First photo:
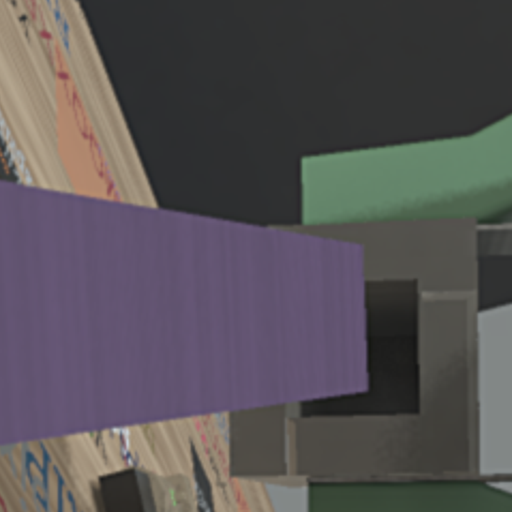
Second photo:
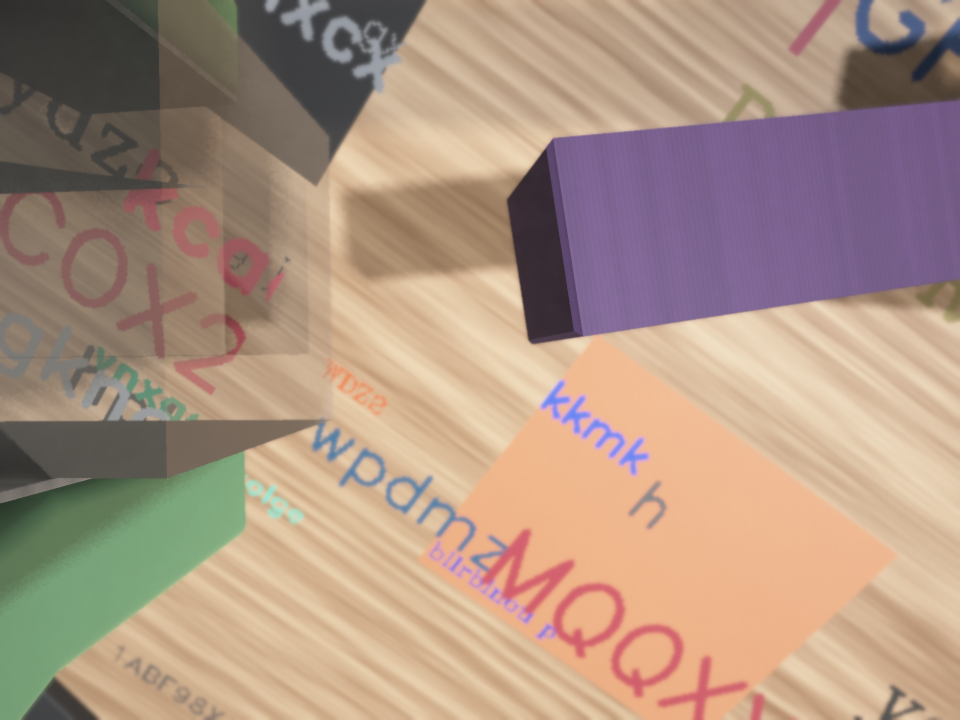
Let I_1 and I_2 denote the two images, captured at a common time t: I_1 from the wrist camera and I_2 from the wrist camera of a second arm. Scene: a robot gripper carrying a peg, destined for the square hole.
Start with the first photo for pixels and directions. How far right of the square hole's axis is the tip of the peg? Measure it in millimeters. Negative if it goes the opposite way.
-3.3
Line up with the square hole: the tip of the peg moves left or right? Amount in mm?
Right, 3.3 mm
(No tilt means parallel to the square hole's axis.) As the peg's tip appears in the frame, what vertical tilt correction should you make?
Tip tilted down
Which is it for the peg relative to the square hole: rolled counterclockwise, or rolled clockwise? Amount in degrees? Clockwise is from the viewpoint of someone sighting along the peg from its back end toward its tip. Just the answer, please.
Clockwise, 1°
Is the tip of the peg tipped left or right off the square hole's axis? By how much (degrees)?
Right, 14°
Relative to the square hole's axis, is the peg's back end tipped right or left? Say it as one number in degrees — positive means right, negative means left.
-14
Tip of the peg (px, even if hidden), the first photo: (299, 321)
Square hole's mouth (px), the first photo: (351, 348)
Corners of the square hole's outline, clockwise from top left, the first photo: (283, 283), (418, 278), (420, 414), (285, 417)
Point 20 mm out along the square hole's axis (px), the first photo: (332, 323)
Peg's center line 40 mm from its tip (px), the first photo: (101, 320)
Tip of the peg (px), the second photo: (535, 256)
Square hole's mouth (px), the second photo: (272, 255)
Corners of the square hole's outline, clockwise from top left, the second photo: (221, 117), (306, 183), (309, 354), (225, 354)
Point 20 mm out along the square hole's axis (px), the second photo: (520, 249)
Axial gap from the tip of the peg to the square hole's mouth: 21.2 mm
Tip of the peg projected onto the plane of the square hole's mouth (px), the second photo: (288, 262)
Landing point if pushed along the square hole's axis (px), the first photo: (324, 348)
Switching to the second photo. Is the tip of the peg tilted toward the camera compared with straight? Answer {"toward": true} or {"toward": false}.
{"toward": true}
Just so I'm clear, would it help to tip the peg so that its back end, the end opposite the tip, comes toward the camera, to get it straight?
Yes
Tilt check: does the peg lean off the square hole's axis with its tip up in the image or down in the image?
Down
